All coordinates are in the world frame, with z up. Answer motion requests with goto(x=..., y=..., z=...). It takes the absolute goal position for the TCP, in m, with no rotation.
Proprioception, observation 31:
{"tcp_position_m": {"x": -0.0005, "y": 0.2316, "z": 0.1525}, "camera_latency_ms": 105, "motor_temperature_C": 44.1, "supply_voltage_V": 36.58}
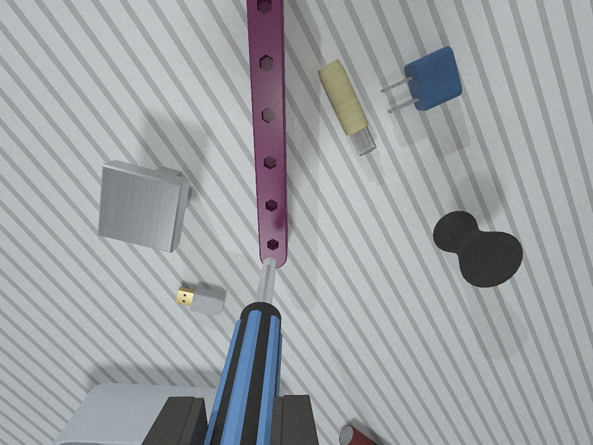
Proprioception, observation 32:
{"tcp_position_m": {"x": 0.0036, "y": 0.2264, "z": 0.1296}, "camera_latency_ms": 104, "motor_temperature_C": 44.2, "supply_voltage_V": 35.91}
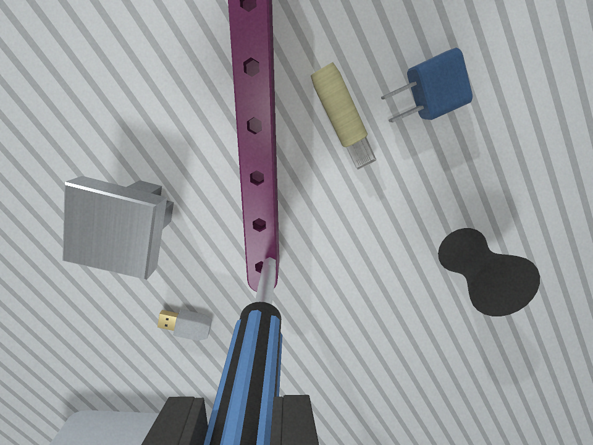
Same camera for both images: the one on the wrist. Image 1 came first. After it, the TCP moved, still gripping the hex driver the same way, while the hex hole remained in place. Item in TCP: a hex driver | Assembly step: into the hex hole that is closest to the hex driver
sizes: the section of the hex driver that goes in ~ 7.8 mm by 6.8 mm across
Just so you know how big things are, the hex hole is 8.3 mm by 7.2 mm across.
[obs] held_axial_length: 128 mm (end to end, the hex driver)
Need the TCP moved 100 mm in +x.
goto(x=0.1036, y=0.2264, z=0.1296)
